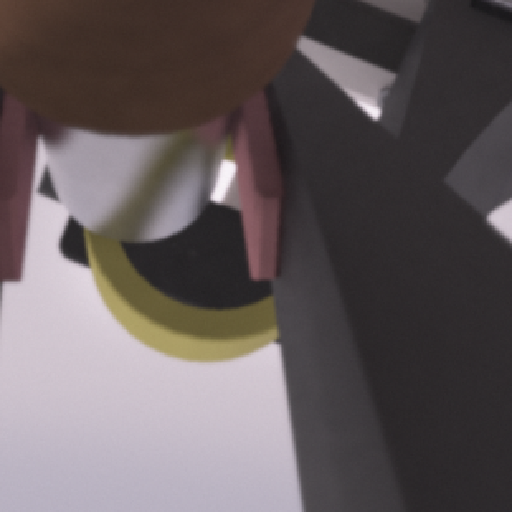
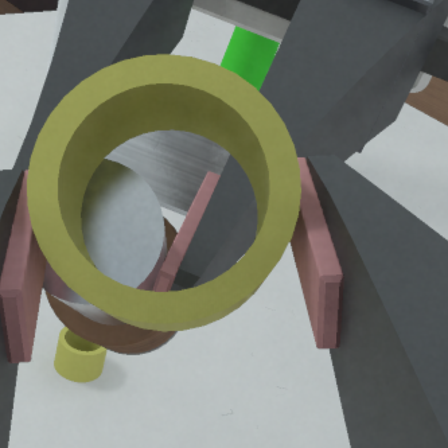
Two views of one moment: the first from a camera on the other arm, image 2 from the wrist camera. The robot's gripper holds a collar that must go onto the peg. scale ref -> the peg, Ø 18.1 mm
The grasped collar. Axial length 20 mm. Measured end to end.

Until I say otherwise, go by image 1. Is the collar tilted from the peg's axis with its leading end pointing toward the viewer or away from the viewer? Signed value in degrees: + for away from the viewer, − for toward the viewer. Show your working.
Leading end at (215, 205)
10 mm back along its center line: (209, 226)
If it were straight, that would be at (210, 228)
The difference has a component of 1.2 px away from the viewer
At about 8.78 px/mm, that's 1.2 / 8.78 = 0.1 mm
Its back end leans asin(0.1 / 10) = 1° that way, so its leading end points toward the viewer
=> -1
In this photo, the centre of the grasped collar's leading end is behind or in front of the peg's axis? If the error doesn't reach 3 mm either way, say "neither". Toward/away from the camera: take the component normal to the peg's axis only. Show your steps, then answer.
Leading end at (215, 205), peg at (135, 156)
Gap along the axis ≈ 0.9 mm
Pushed straight on, it lands at (216, 203)
Its miss has a component of 37.5 px toward the viewer
Scale that way ≈ 9.32 px/mm
Offset = 37.5 / 9.32 = 4.0 mm
=> In front
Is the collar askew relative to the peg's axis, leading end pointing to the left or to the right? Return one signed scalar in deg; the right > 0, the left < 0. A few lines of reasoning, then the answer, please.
Leading end at (215, 205)
10 mm back along its center line: (209, 226)
If it were straight, that would be at (210, 228)
The difference has a component of 1.1 px to the left
At about 8.98 px/mm, that's 1.1 / 8.98 = 0.1 mm
Its back end leans asin(0.1 / 10) = 1° that way, so its leading end points to the right
=> 1
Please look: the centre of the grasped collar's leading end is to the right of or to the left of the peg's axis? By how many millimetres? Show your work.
Leading end at (215, 205), peg at (135, 156)
Gap along the axis ≈ 0.9 mm
Pushed straight on, it lands at (216, 203)
Its miss has a component of 85.9 px to the right
Scale that way ≈ 9.65 px/mm
Offset = 85.9 / 9.65 = 8.9 mm
=> Right, 8.9 mm
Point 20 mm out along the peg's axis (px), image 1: (135, 204)
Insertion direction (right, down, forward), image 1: [-0.01, -0.36, -0.93]
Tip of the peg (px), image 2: (89, 229)
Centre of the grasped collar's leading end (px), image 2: (169, 216)
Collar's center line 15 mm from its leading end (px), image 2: (164, 193)
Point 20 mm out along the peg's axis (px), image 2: (71, 199)
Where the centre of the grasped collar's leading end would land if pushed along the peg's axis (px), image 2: (169, 217)
